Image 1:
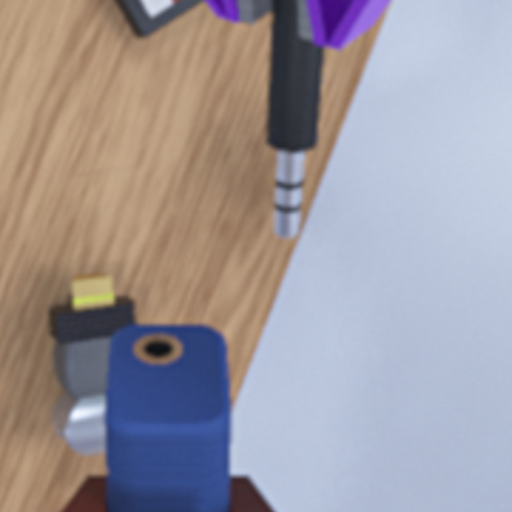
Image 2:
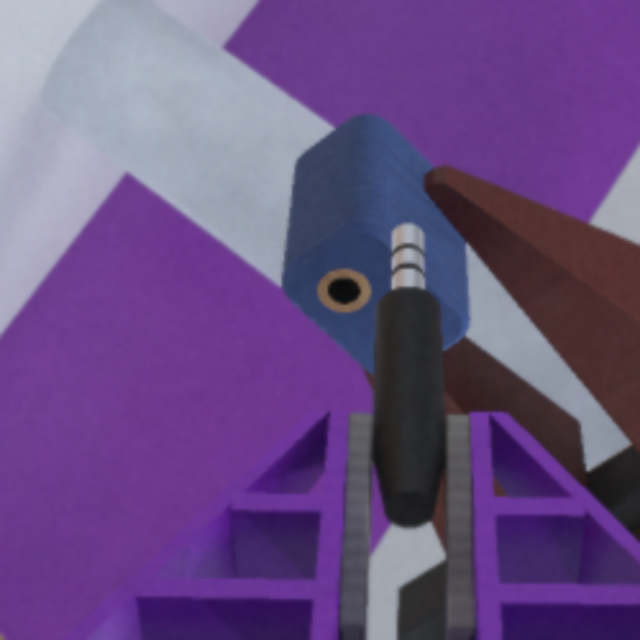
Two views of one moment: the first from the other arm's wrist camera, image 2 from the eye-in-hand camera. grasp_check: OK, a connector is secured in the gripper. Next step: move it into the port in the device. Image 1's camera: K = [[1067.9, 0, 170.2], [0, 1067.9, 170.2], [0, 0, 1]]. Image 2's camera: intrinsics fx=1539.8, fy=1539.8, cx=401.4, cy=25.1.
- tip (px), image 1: (285, 233)
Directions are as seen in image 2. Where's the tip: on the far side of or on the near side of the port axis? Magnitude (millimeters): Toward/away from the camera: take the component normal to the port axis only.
near side, 17.8 mm
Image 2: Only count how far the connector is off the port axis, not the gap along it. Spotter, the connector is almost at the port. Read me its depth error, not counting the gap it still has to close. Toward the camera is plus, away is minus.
+17.8 mm
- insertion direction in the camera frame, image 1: [0.00, 0.88, 0.47]
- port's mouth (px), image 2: (344, 290)
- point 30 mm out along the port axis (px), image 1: (157, 150)
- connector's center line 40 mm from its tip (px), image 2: (409, 498)
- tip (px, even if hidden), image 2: (407, 234)
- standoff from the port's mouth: 13.1 mm
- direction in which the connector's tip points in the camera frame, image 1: [0.00, 0.88, 0.47]
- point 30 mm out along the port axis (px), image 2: (334, 463)
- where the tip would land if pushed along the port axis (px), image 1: (280, 312)
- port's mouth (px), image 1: (158, 348)
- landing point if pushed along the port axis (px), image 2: (407, 169)
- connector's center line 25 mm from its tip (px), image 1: (296, 62)
